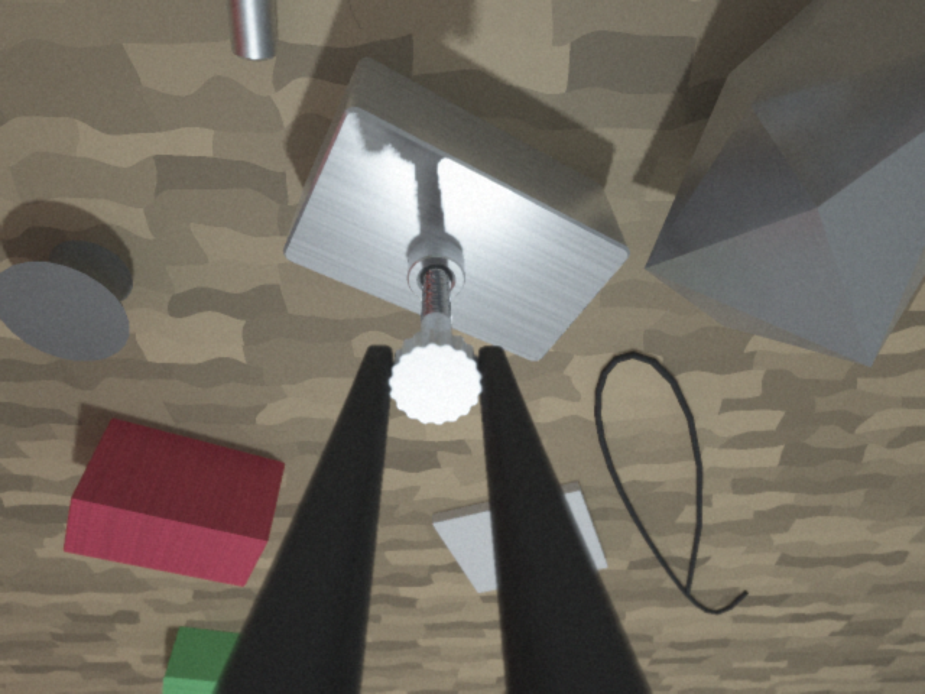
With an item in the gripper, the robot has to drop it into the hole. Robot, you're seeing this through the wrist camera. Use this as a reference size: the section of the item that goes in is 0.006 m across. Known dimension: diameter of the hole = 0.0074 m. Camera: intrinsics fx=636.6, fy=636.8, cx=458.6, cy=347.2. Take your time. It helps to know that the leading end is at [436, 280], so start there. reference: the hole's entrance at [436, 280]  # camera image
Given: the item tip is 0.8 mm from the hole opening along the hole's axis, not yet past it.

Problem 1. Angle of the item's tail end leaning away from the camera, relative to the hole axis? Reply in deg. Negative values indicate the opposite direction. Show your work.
If it were straight, the item would be seen about 35° from end-on
It's seen about 21° from end-on
Its tail end leans 35 - 21 = 14° closer to the camera, so its leading end points farther from the camera
Final answer: -14
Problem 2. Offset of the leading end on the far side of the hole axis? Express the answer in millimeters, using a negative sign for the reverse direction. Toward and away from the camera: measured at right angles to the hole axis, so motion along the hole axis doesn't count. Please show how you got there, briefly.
Leading end at [436, 280], hole at [436, 280]
Gap along the axis ≈ 0.8 mm
Pushed straight in, it lands at [436, 278]
Its miss has a component of 1.7 px closer to the camera
Scale that way ≈ 3.72 px/mm
Offset = 1.7 / 3.72 = 0.5 mm
Final answer: -0.5
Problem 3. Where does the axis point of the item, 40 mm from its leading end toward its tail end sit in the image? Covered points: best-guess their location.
[435, 370]
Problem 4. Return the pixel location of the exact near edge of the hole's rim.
[436, 266]
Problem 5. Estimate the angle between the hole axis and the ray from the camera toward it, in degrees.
35°
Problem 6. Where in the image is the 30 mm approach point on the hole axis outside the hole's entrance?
[436, 374]
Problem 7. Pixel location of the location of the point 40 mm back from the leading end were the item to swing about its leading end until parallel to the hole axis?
[436, 415]
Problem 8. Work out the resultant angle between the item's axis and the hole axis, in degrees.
14°
